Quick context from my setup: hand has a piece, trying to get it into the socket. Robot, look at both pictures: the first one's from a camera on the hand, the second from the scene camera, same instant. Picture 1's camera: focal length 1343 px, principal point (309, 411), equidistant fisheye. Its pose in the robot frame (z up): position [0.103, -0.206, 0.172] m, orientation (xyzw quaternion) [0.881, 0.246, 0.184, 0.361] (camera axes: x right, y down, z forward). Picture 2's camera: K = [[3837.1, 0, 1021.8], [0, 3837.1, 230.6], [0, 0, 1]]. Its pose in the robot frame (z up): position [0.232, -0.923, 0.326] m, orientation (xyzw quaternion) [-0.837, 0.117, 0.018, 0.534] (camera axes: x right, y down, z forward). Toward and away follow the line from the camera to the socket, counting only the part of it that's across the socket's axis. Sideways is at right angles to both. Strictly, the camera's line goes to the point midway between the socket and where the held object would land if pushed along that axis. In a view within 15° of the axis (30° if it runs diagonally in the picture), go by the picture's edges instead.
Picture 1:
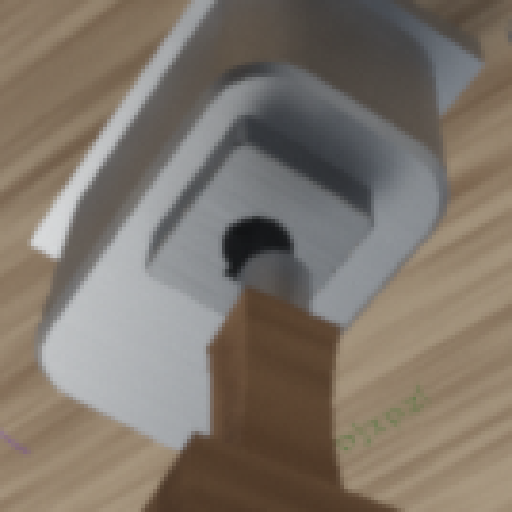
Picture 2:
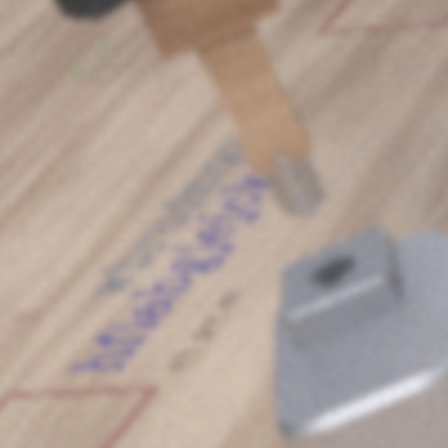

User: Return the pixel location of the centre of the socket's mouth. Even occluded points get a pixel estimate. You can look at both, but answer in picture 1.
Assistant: (257, 247)
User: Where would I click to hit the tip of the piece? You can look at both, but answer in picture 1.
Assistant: (275, 279)
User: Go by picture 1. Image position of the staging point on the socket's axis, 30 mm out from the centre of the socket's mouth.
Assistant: (243, 404)
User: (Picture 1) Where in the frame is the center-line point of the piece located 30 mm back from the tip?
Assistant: (270, 462)
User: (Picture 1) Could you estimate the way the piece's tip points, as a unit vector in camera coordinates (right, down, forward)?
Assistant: [0.00, -0.67, 0.74]
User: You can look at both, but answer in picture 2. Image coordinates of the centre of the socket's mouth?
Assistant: (332, 270)
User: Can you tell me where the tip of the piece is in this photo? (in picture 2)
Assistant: (305, 204)
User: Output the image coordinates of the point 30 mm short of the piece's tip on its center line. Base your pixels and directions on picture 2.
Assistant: (236, 60)
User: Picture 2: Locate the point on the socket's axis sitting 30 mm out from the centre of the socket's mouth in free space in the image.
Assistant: (259, 130)
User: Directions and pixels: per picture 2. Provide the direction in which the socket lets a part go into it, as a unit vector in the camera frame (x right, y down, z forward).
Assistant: [0.35, 0.83, 0.44]
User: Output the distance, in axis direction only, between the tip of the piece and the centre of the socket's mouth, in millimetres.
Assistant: 12 mm
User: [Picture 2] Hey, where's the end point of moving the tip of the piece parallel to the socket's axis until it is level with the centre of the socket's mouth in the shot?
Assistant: (333, 259)
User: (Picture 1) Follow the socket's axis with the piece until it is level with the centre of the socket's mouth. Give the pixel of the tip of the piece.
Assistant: (279, 223)
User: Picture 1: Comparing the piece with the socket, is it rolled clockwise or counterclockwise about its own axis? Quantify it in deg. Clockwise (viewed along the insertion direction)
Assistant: Counterclockwise, 5.9°
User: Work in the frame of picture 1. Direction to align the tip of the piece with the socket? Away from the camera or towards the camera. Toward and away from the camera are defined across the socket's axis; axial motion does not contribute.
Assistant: Away
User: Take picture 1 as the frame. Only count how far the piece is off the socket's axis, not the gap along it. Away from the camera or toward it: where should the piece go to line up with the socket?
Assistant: Away from it
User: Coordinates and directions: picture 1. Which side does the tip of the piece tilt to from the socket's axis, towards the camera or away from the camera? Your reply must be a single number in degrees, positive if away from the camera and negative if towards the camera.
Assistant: -1.6
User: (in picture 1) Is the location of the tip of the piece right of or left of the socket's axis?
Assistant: Right
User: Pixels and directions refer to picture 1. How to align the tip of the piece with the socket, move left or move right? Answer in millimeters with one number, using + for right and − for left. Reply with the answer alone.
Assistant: -2
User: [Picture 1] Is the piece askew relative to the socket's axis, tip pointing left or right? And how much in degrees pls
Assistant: Left, 1.4°
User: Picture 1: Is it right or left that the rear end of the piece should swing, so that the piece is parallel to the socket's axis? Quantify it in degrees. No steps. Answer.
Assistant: Left, 1.4°
